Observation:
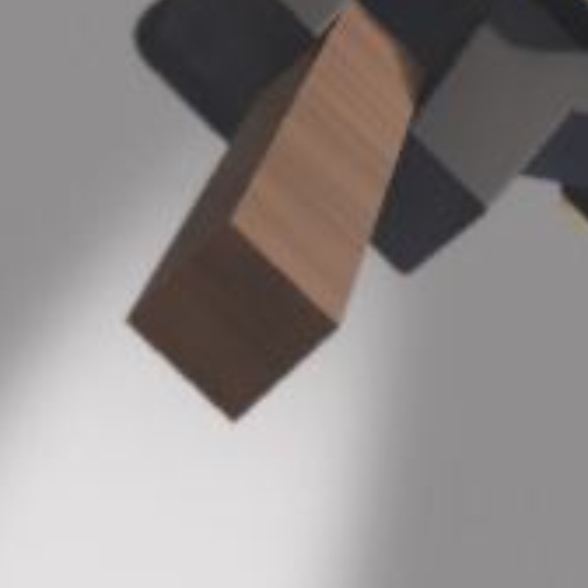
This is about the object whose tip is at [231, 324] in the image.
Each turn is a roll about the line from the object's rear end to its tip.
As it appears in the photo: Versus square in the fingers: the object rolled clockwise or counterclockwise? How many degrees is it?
0°

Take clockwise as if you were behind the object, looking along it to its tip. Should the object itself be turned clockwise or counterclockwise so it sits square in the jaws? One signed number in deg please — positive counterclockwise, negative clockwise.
0
